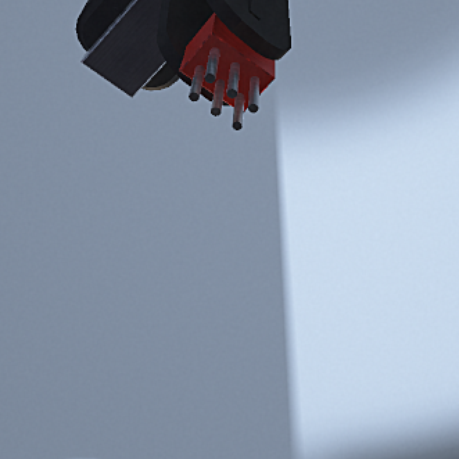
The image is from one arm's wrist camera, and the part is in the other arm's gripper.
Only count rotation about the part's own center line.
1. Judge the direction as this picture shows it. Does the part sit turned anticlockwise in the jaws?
yes
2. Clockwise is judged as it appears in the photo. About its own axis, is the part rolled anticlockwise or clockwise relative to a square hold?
anticlockwise
